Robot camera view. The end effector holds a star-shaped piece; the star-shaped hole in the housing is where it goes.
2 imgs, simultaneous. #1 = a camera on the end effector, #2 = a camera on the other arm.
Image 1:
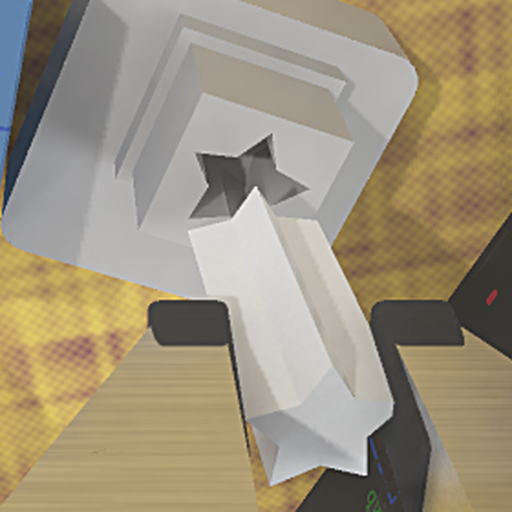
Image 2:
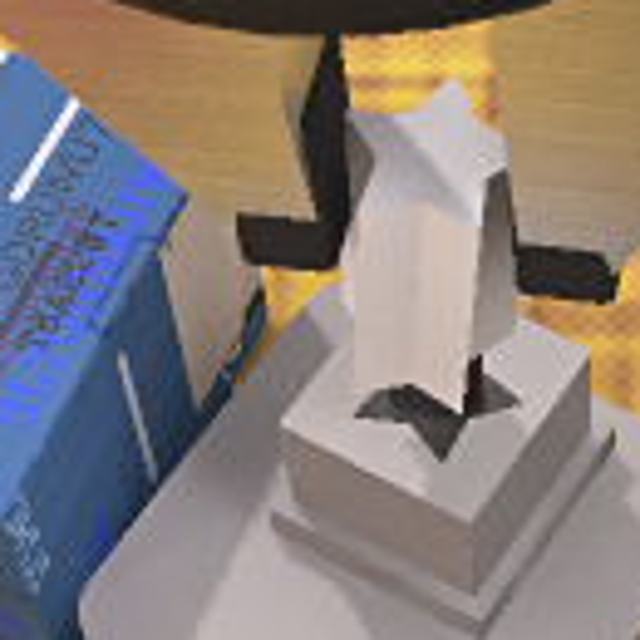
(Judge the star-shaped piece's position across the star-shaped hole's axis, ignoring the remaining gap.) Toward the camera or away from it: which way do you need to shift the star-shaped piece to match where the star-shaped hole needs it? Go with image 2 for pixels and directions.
Away
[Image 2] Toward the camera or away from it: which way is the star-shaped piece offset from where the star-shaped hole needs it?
Toward
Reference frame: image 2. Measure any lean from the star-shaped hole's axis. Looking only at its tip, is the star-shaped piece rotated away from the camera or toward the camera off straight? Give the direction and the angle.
Away from the camera, 3°
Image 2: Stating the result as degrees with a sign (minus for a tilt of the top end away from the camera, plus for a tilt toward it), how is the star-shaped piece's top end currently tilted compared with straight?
+3°
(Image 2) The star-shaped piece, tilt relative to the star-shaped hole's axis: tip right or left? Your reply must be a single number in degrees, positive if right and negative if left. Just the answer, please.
-4
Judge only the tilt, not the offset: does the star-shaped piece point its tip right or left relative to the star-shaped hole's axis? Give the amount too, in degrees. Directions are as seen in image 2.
left, 4°
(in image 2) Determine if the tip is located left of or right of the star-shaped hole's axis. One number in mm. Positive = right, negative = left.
-1.0
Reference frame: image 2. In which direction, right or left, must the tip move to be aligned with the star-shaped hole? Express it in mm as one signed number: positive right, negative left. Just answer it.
1.0
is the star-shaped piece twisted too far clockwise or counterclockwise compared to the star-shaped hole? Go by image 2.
counterclockwise
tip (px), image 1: (251, 243)
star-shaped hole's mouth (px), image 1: (244, 187)
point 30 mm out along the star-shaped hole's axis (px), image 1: (285, 336)
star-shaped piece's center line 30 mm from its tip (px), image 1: (322, 425)
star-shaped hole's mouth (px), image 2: (436, 387)
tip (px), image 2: (422, 340)
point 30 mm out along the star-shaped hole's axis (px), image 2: (423, 205)
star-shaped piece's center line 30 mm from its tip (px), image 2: (435, 159)
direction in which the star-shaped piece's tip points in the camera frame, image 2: [-0.10, 0.44, 0.89]
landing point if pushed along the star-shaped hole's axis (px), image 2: (427, 399)
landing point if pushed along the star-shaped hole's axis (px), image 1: (239, 197)
